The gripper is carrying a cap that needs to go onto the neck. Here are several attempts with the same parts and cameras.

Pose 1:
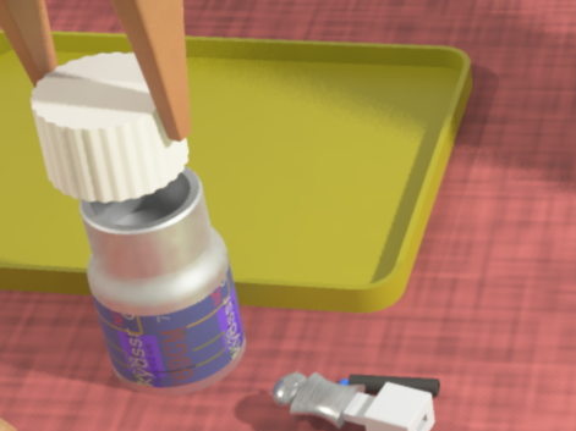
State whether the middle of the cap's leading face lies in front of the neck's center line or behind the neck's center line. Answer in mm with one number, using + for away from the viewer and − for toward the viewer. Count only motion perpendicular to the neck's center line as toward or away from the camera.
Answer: 4.9
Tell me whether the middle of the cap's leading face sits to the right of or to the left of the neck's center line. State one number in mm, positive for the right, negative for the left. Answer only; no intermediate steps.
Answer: -4.3
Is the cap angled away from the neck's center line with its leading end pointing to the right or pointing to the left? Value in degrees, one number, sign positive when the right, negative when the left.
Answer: -2
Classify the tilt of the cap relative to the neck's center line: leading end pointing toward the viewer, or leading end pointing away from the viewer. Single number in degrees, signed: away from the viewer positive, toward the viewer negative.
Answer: -1
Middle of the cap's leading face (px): (118, 161)
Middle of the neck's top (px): (140, 194)

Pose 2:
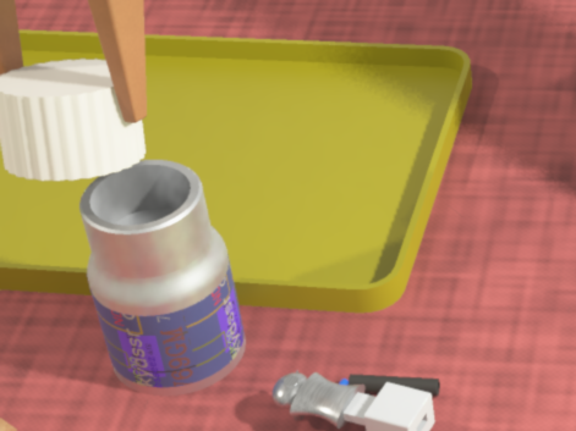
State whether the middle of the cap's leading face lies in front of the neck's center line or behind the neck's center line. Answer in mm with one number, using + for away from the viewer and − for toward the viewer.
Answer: 15.3
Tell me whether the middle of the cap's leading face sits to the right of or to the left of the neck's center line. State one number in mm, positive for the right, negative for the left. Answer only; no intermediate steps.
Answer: -17.2
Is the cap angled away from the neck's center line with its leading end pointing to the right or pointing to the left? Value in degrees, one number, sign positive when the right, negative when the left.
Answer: -7
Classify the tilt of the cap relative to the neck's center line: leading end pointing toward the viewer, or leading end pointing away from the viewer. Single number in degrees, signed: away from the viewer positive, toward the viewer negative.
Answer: -16
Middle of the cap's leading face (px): (75, 158)
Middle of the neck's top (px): (140, 194)
